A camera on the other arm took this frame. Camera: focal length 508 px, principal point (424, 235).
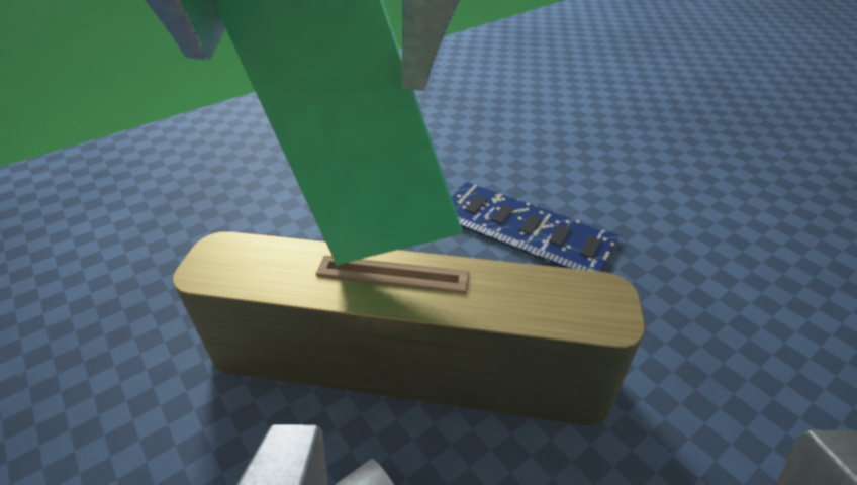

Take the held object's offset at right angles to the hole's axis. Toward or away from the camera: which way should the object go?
Toward the camera
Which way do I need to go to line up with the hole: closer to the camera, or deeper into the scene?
Closer to the camera.
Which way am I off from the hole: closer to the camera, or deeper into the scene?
Deeper into the scene.
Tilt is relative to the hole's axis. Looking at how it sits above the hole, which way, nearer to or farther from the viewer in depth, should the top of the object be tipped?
Toward the viewer
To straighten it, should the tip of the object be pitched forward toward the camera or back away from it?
The tip should be pitched back away from the camera.
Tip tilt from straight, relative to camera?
20° toward the camera.
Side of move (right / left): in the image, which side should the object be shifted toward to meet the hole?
Left
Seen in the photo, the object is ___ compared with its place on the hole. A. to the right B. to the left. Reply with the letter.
A
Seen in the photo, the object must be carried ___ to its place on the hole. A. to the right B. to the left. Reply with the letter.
B
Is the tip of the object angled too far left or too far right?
Too far right
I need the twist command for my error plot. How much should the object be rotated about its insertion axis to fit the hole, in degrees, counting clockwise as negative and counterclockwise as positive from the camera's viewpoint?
-3°
